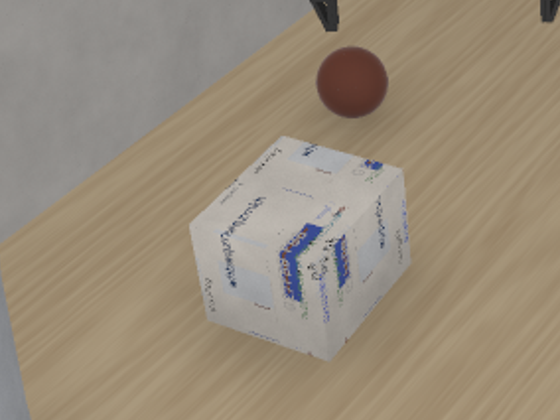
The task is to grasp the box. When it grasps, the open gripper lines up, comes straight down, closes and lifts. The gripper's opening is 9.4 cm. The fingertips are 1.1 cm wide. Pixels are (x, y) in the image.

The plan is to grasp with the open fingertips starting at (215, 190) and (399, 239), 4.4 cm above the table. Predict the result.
It's held firmly, and lifts cleanly.
